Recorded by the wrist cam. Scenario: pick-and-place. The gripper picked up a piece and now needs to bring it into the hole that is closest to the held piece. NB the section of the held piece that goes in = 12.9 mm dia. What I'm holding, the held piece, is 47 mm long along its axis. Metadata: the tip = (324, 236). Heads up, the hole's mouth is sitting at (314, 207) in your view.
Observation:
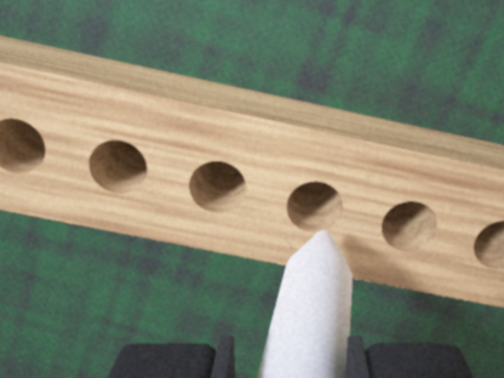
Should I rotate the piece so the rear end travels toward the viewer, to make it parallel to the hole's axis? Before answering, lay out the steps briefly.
If it were straight, the piece would be seen about 35° from end-on
It's seen about 39° from end-on
Its rear end leans 39 - 35 = 4° away from the viewer, so its tip points toward the viewer
Answer: Yes

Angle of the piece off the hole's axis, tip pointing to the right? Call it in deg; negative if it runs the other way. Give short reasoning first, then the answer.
Tip at (324, 236)
30 mm back along its center line: (304, 369)
If it were straight, that would be at (341, 360)
The difference has a component of 38.9 px to the left
At about 6.78 px/mm, that's 38.9 / 6.78 = 5.7 mm
Its rear end leans asin(5.7 / 30) = 11° that way, so its tip points to the right
Answer: 11

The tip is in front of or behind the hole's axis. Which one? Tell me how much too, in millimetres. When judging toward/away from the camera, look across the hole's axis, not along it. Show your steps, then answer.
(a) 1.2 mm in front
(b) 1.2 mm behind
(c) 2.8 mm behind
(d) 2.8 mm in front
Tip at (324, 236), hole at (314, 207)
Gap along the axis ≈ 7.5 mm
Pushed straight in, it lands at (322, 217)
Its miss has a component of 10.6 px away from the viewer
Scale that way ≈ 3.77 px/mm
Offset = 10.6 / 3.77 = 2.8 mm
Answer: c

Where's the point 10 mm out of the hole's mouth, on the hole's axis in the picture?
(317, 232)

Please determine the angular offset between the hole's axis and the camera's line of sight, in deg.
31 degrees
